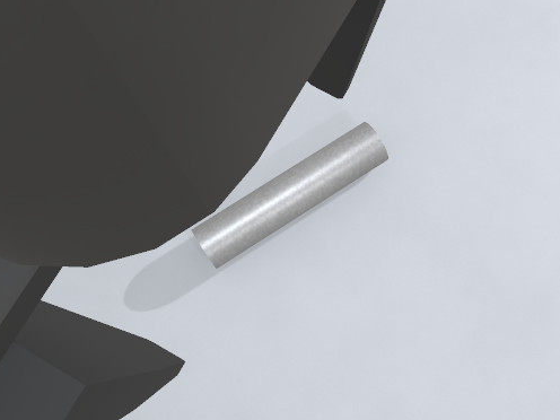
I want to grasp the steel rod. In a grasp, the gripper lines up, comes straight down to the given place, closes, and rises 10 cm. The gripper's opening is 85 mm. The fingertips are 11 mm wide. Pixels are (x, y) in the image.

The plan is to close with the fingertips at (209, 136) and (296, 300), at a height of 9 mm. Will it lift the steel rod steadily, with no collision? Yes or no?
Yes
